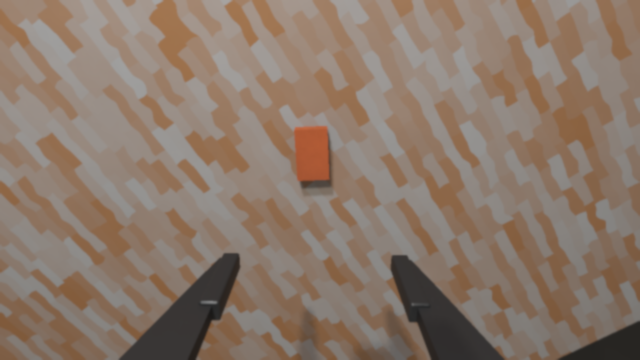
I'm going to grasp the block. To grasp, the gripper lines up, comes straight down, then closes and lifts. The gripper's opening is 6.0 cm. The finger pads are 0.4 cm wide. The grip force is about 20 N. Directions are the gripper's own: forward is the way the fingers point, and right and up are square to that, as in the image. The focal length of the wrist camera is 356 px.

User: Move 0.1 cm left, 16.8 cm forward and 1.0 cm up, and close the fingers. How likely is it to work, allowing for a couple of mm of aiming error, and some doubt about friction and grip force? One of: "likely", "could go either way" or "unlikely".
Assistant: likely

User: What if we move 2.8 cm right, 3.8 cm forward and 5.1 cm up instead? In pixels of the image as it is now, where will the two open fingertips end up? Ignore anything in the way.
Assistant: [312, 119] and [443, 121]

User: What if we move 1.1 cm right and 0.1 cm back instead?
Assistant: [268, 262] and [419, 263]

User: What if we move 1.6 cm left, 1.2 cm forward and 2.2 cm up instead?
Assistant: [203, 198] and [349, 200]

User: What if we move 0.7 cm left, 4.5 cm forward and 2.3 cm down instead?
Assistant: [246, 254] and [357, 255]
